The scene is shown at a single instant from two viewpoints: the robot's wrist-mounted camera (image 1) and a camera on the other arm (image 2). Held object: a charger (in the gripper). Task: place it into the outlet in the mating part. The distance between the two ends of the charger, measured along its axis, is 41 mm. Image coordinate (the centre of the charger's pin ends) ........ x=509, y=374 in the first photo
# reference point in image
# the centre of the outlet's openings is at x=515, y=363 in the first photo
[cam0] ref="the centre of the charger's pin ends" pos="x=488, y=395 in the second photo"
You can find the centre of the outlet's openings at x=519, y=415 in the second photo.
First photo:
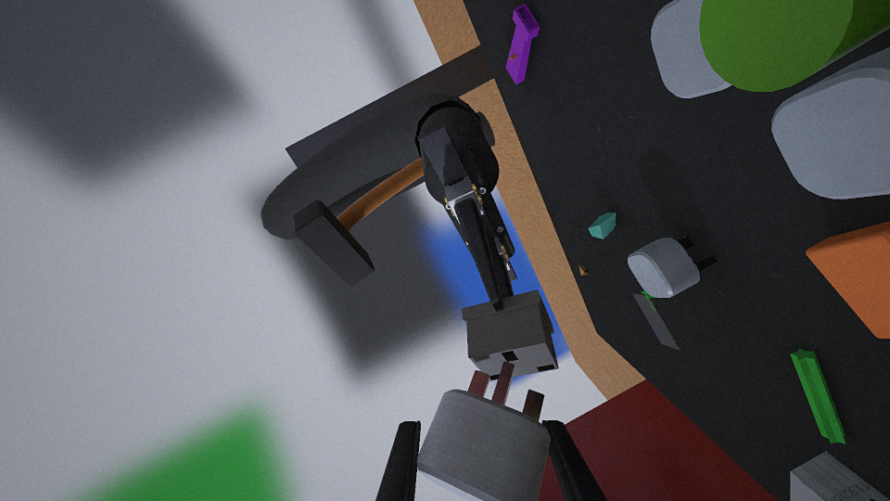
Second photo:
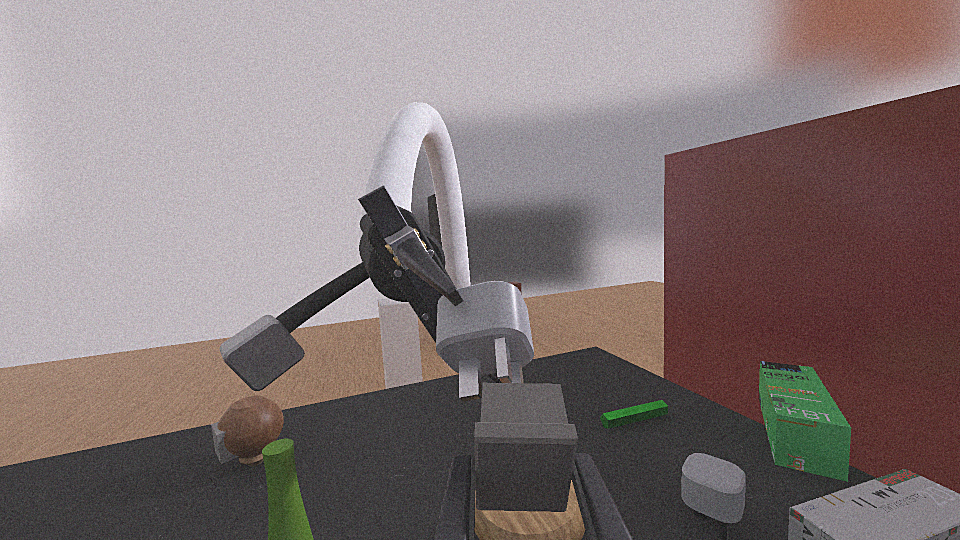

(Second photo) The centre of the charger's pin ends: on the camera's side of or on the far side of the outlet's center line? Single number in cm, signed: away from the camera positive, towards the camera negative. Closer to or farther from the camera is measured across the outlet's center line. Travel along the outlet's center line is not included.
-0.05
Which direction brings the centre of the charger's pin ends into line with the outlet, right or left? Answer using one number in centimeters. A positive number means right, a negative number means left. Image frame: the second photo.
1.13
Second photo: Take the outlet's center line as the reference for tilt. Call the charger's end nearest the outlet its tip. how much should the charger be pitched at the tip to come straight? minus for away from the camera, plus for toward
+23°
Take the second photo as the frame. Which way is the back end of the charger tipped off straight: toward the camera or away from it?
The back end is tipped toward the camera.
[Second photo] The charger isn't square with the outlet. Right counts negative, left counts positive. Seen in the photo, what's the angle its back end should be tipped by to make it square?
-4°
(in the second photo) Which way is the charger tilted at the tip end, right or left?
Right
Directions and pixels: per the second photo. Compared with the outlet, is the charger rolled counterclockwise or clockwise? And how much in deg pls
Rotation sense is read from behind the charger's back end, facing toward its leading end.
clockwise, 17°
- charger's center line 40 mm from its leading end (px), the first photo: x=472, y=494
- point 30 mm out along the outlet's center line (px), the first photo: x=526, y=444
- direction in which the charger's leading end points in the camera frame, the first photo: [0.38, -0.72, 0.58]
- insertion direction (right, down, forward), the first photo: [-0.01, -0.72, 0.69]
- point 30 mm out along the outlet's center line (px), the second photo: x=516, y=358
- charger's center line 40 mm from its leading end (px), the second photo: x=483, y=308
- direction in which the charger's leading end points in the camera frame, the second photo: [0.06, 0.77, -0.64]
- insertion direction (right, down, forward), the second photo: [-0.02, 0.45, -0.89]
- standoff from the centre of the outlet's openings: 0.87 cm
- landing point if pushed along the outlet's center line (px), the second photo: x=488, y=414
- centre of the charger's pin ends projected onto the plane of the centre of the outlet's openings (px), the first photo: x=506, y=352
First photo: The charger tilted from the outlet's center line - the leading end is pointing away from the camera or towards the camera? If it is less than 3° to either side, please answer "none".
none
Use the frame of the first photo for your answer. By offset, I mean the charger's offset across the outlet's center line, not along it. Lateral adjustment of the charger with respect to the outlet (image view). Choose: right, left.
Right
